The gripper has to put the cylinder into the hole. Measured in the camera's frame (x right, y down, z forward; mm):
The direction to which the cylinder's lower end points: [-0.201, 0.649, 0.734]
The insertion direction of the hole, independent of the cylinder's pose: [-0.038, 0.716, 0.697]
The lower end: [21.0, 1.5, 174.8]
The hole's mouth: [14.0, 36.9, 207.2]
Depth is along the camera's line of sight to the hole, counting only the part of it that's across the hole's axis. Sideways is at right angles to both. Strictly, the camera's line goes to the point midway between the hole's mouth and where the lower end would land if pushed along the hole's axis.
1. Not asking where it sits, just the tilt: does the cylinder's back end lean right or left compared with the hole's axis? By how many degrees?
10 degrees right
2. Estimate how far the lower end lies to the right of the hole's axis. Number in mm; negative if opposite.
4.9
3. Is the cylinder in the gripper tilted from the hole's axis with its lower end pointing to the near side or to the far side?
far side
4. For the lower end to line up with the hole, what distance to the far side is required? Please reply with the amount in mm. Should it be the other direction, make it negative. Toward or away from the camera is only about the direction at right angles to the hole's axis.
-2.4
